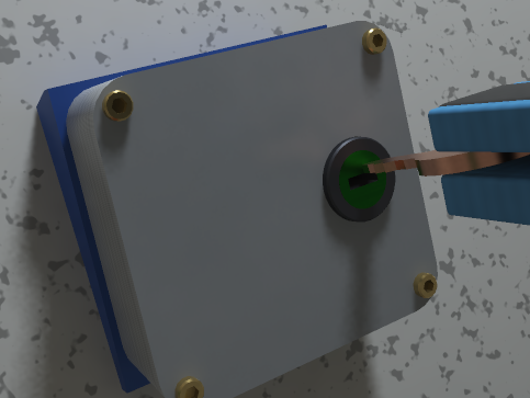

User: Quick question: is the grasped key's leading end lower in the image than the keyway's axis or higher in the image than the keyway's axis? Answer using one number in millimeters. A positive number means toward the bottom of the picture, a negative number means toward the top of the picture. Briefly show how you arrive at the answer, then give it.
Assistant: Tip at [366, 167], keyway at [363, 179]
Gap along the axis ≈ 0.3 mm
Pushed straight in, it lands at [365, 167]
Its miss has a component of 11.8 px toward the top of the picture
Scale that way ≈ 4.43 px/mm
Offset = 11.8 / 4.43 = 2.7 mm
=> -2.7

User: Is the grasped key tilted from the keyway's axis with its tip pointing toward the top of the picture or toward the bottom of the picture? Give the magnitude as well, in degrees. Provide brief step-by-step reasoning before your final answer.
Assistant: Tip at [366, 167]
20 mm back along its center line: [436, 158]
If it were straight, that would be at [440, 171]
The difference has a component of 13.1 px toward the top of the picture
At about 5.17 px/mm, that's 13.1 / 5.17 = 2.5 mm
Its tail end leans asin(2.5 / 20) = 7° that way, so its tip points toward the bottom of the picture
=> 7 degrees down

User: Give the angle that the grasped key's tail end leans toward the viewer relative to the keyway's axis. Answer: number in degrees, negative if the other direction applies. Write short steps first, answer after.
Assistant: Tip at [366, 167]
20 mm back along its center line: [436, 158]
If it were straight, that would be at [440, 171]
The difference has a component of 3.2 px toward the viewer
At about 3.93 px/mm, that's 3.2 / 3.93 = 0.8 mm
Its tail end leans asin(0.8 / 20) = 2° that way, so its tip points away from the viewer
=> 2

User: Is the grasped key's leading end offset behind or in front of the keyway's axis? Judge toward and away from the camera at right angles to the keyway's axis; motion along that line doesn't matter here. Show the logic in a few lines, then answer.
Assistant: Tip at [366, 167], keyway at [363, 179]
Gap along the axis ≈ 0.3 mm
Pushed straight in, it lands at [365, 167]
Its miss has a component of 2.2 px away from the viewer
Scale that way ≈ 3.56 px/mm
Offset = 2.2 / 3.56 = 0.6 mm
=> Behind
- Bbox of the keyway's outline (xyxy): [347, 168, 378, 190]
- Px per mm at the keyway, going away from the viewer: 3.6
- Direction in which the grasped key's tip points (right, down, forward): [-0.32, 0.13, 0.94]
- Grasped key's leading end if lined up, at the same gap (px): [363, 179]
